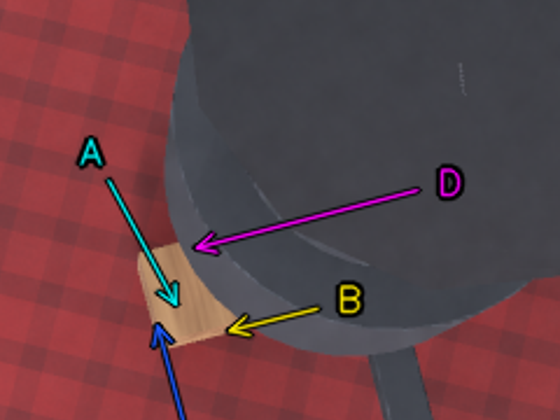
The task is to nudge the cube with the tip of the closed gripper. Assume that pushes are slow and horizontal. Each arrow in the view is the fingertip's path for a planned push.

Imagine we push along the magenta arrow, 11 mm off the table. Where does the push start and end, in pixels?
From (418, 190) to (196, 247)

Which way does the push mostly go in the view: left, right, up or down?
left

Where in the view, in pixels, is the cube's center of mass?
(192, 291)

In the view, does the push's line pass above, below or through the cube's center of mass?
Above it

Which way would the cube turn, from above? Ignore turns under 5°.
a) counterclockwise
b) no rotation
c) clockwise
a
